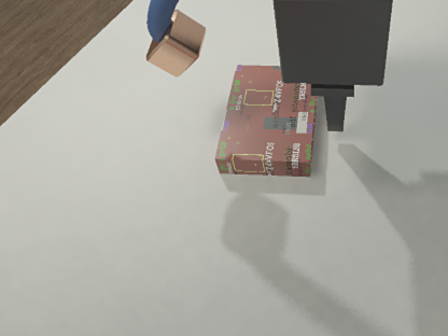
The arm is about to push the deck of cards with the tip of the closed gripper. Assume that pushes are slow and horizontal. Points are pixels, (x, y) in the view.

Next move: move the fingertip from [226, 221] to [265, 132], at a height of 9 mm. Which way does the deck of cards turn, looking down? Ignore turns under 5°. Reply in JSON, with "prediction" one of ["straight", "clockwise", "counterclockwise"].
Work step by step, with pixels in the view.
In the view, it goes mostly up.
The center of mass is at [271, 117].
The push's line passes through the center of mass.
Pushing up, through the center of mass, slides it with almost no turn.
Answer: {"prediction": "straight"}
